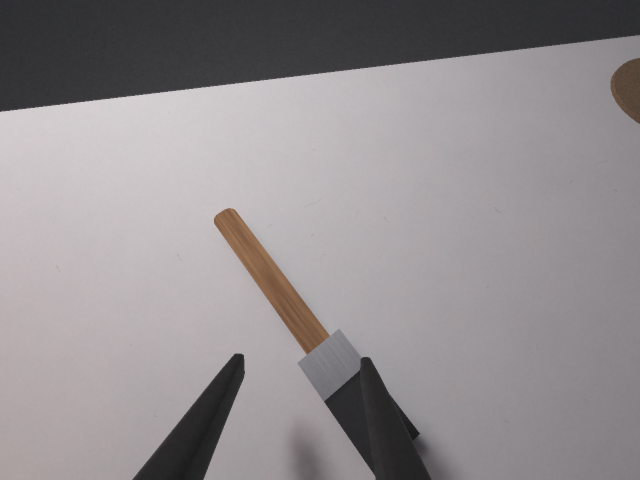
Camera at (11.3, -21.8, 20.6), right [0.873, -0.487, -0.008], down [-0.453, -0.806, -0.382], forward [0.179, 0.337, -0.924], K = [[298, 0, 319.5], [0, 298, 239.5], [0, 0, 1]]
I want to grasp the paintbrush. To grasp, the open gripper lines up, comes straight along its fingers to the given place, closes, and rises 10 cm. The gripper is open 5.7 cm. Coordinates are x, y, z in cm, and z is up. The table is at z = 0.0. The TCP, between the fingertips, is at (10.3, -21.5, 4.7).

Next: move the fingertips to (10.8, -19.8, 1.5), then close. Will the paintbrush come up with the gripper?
No

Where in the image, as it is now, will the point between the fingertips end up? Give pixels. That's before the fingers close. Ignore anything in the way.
(299, 335)
